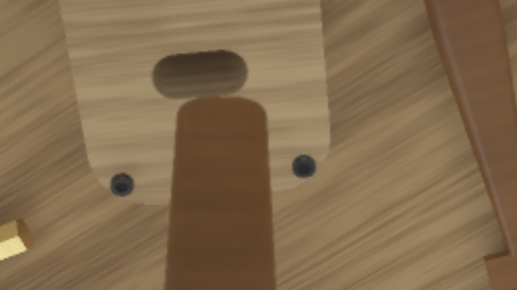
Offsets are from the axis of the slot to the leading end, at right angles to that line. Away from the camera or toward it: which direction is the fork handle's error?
Toward the camera.
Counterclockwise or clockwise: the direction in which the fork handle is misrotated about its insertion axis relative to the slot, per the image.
clockwise
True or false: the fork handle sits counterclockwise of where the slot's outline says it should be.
False.
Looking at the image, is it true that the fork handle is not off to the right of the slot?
No
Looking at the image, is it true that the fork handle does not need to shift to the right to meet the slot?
Yes
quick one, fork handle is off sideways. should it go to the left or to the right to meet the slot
to the left
